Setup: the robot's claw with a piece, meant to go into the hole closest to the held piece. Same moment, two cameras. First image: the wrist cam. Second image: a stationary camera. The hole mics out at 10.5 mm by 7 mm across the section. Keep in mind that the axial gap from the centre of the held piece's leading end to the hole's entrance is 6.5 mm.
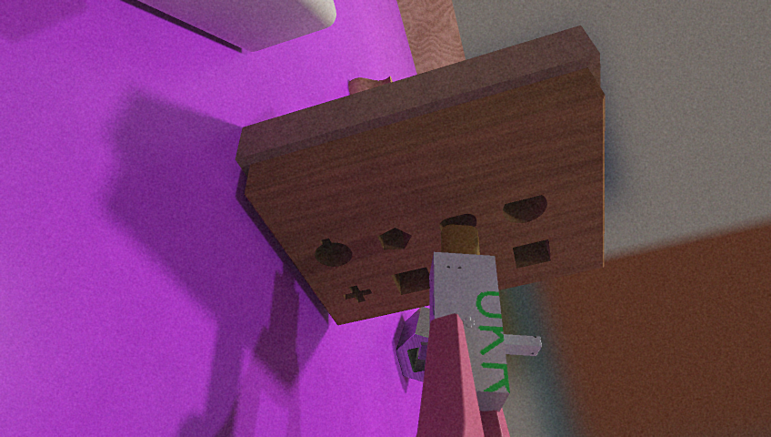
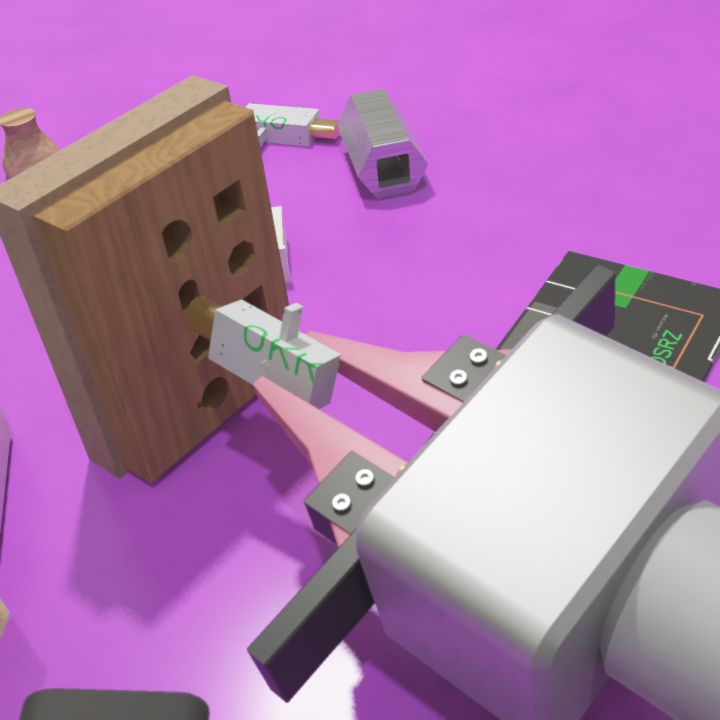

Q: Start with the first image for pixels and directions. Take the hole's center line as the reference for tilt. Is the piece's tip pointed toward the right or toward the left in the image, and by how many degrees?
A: Toward the right, 6.5°
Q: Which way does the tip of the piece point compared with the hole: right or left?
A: Right
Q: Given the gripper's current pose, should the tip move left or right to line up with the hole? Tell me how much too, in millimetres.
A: Right, 0.2 mm
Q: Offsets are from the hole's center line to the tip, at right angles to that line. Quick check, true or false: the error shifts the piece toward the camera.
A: True
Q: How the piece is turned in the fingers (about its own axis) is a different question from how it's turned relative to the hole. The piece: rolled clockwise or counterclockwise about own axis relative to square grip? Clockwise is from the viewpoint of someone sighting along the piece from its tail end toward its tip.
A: Clockwise
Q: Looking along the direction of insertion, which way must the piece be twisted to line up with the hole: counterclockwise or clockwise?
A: counterclockwise
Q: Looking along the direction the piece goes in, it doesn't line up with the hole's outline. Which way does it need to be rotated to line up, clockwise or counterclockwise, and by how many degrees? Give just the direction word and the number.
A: counterclockwise 19.5
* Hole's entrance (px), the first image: [458, 224]
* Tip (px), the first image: [459, 232]
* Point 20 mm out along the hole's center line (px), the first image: [470, 281]
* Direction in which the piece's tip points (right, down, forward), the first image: [0.05, -0.75, 0.66]
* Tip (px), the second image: [195, 312]
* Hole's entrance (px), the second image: [189, 296]
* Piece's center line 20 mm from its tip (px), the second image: [249, 342]
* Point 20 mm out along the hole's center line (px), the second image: [240, 320]
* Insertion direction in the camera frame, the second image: [-0.77, -0.36, 0.52]
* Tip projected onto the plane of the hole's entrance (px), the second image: [179, 304]
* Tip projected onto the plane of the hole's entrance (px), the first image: [455, 214]
